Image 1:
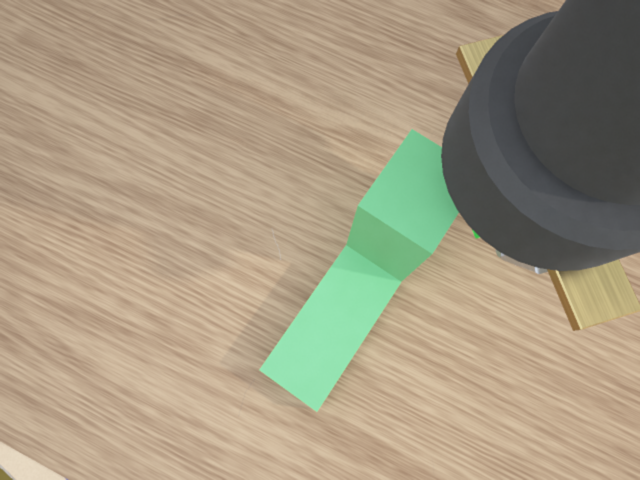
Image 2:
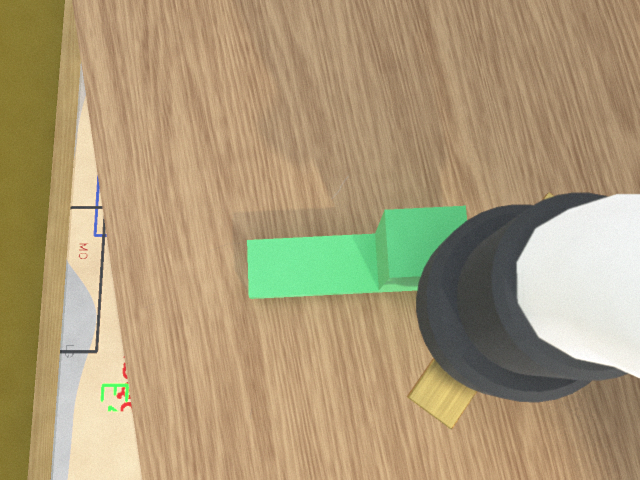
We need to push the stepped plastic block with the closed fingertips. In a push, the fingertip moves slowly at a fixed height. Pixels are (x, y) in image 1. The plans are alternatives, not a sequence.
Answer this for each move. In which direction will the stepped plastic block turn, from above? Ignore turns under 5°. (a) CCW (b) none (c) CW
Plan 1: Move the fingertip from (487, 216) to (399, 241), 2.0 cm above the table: a
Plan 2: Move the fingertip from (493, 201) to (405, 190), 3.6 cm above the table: a
